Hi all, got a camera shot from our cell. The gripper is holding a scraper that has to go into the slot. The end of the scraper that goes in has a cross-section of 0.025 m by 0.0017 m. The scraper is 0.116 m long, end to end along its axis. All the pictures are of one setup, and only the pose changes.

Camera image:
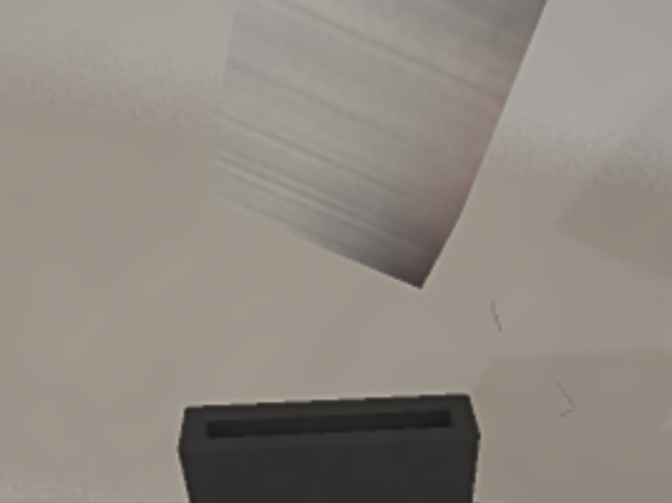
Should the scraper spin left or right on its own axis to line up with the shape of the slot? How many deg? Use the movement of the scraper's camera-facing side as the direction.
Right, 15.1°
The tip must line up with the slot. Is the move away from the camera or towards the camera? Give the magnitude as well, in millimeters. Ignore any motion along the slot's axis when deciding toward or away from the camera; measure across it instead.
Towards, 10 mm
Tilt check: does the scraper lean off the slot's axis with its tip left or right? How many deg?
Left, 19.3°

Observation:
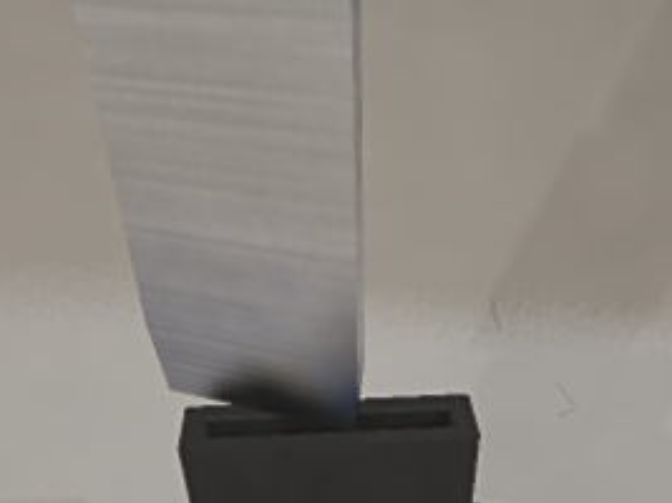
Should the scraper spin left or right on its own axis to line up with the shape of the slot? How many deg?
Right, 26.5°
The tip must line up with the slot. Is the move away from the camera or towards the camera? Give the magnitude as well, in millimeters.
Towards, 3 mm
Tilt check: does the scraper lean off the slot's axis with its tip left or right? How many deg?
0.0°

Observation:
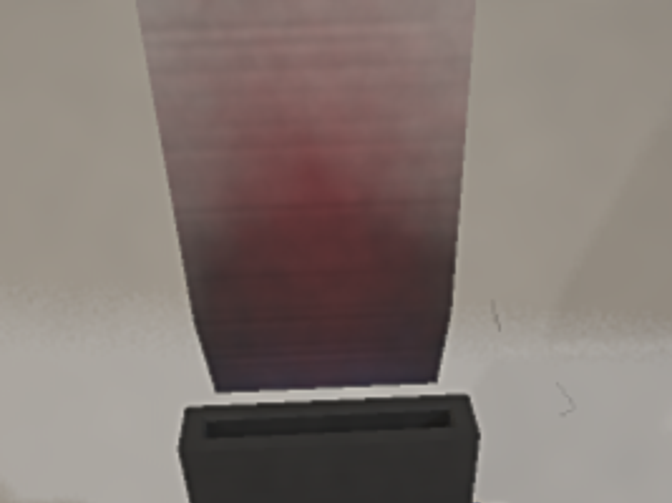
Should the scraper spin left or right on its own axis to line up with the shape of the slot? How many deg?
0.0°
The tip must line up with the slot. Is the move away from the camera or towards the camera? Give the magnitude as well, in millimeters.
0 mm
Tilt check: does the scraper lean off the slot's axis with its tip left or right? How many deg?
Left, 0.1°

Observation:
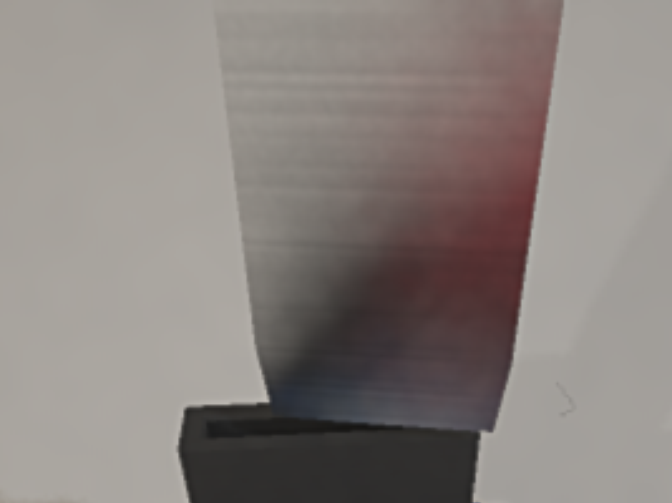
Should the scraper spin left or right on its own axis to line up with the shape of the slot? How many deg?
Right, 12.3°
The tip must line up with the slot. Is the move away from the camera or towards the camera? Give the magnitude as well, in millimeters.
Away, 3 mm
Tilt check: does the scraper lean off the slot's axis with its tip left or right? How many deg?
0.0°

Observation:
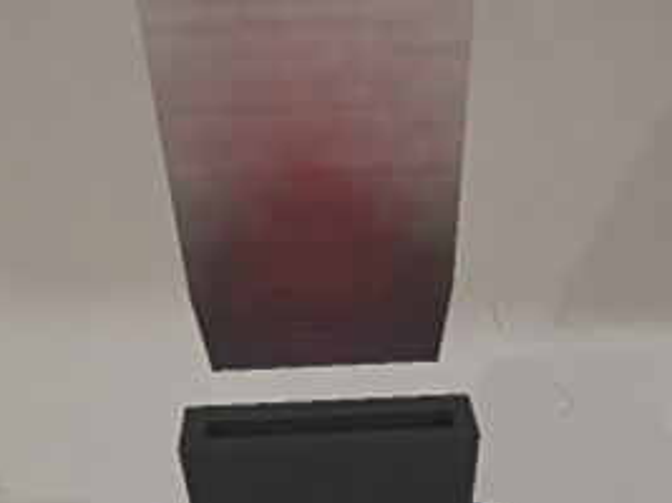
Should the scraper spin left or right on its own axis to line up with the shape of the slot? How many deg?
0.0°
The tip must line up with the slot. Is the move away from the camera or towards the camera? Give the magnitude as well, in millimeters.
0 mm
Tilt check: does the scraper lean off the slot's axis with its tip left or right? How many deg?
0.0°

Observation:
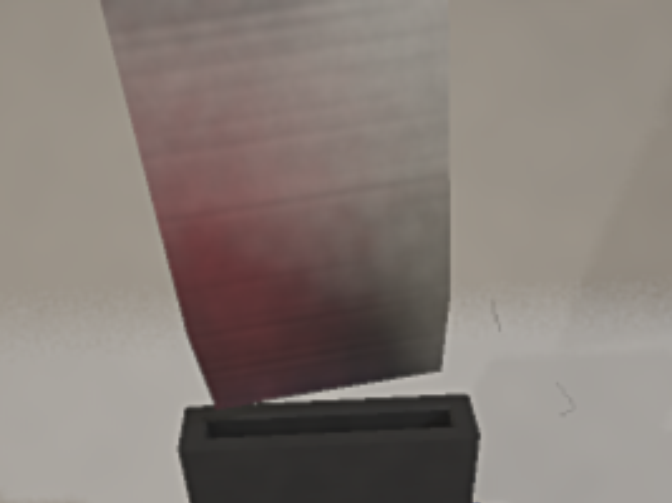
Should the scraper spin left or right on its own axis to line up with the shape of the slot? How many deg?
Left, 6.4°
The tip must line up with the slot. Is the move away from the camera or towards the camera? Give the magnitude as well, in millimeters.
Away, 3 mm
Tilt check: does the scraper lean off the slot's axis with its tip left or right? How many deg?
Right, 4.2°

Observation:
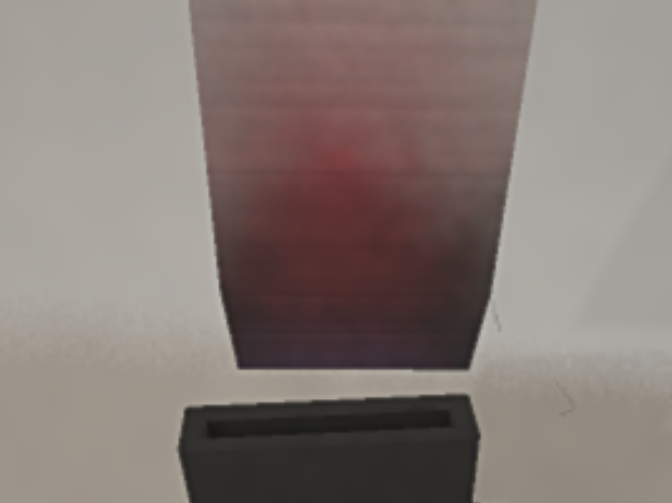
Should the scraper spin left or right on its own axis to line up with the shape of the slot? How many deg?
Right, 1.2°
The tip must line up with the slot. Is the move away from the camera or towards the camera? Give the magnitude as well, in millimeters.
Away, 2 mm
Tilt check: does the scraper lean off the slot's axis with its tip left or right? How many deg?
Left, 2.5°

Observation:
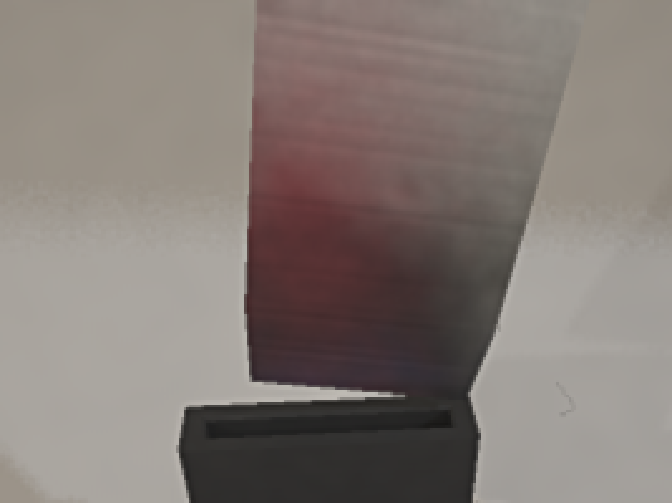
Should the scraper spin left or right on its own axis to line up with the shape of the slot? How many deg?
Left, 1.1°
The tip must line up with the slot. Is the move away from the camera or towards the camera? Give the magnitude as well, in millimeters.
0 mm
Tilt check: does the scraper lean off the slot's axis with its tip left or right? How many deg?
Left, 9.2°
